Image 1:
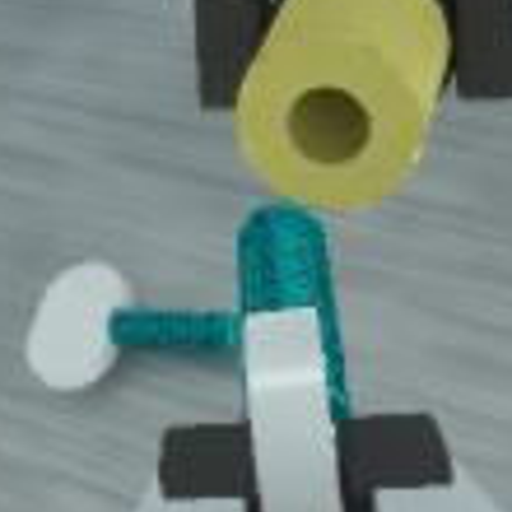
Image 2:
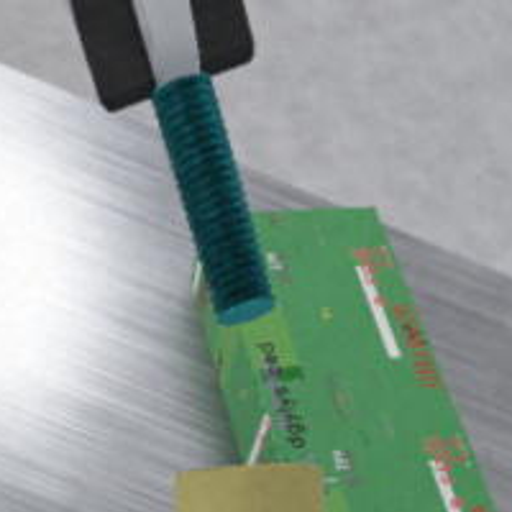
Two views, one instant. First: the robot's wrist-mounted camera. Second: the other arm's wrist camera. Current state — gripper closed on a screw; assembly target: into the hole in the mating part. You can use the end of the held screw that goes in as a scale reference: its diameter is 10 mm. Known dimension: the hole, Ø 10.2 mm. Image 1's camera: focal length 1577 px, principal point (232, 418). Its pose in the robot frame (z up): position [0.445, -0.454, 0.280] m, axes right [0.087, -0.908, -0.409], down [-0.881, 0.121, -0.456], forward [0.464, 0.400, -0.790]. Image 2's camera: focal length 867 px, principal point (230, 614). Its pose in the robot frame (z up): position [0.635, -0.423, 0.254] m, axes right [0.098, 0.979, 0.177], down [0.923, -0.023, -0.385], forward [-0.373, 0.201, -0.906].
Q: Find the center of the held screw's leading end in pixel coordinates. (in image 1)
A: (281, 240)

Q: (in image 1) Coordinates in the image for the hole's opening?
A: (328, 126)

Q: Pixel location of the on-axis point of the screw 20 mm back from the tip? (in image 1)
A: (290, 337)

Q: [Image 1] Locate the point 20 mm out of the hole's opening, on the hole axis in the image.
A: (297, 205)

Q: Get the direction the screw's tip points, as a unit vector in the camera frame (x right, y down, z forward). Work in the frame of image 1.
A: [-0.02, -0.57, 0.82]

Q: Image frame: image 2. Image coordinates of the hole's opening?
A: (247, 471)

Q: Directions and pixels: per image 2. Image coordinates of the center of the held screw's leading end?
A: (247, 314)

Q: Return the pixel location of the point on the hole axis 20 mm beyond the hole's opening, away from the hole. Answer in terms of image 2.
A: (241, 339)

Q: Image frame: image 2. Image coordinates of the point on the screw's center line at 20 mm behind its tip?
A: (209, 186)

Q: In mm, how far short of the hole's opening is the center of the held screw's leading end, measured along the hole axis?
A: 24.1 mm

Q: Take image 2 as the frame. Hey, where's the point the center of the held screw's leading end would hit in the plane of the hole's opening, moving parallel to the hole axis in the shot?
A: (255, 472)

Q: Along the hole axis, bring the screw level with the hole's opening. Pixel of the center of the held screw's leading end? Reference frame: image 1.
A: (320, 142)

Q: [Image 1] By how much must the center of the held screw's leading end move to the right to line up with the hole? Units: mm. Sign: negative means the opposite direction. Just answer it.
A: 0.2

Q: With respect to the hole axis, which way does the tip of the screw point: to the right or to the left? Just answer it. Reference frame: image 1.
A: left

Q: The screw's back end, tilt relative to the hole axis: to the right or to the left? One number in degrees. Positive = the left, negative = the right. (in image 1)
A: -13

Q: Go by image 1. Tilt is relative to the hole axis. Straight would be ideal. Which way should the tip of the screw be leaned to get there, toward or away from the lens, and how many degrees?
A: Toward the lens, 6°

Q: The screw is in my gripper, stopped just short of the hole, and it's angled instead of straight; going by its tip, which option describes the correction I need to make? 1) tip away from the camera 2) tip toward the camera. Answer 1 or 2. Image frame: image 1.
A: 2

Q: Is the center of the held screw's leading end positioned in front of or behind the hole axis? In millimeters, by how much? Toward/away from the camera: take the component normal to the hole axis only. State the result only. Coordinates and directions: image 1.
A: 2.3 mm behind

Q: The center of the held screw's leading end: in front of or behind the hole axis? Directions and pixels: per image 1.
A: behind

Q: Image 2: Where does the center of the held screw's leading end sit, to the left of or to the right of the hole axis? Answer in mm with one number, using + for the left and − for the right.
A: -1.1
